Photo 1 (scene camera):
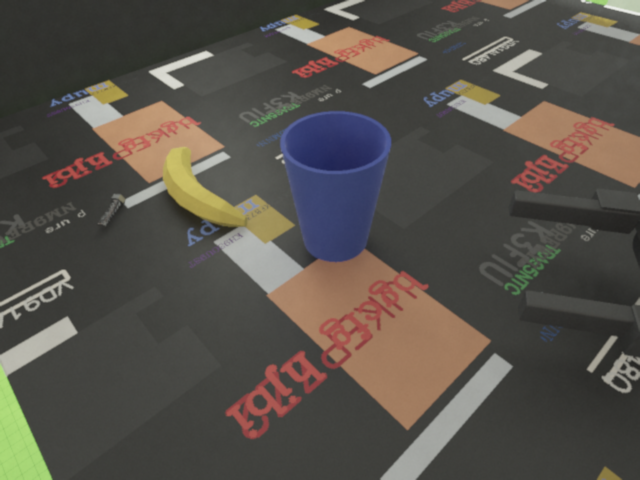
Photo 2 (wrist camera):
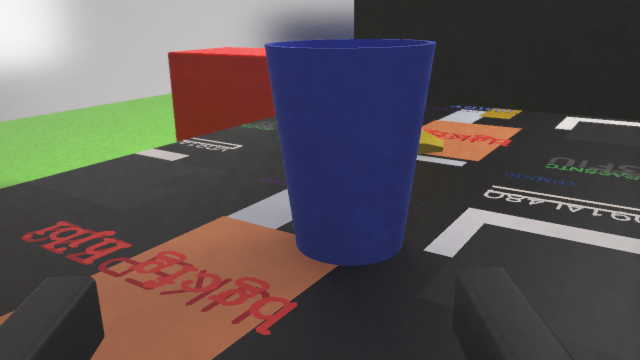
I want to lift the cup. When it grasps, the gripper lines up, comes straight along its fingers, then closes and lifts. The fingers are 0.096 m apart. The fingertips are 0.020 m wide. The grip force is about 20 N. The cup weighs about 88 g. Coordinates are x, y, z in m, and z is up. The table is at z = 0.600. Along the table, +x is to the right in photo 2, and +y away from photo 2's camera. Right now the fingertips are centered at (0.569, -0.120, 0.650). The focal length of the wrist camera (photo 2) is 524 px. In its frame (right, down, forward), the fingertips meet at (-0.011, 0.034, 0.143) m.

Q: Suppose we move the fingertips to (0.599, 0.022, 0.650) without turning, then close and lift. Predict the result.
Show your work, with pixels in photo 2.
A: Open fingertips: (265, 163) and (445, 160)
Their height above the table: 0.050 m
Way in: clear.
The fingers overlap it by 0.029 m from their tips.
Width at the pads: 0.070 m
Once gripped, the pads press on it about 20° from head-on.
Weight: about 88 g
Center of mass: (349, 152)
The pads can hold that.
Answer: It's held firmly, and lifts cleanly.

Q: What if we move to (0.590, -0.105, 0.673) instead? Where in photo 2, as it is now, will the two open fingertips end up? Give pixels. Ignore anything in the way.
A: (185, 205) and (518, 199)

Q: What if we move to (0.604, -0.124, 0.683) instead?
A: (219, 194) and (606, 186)
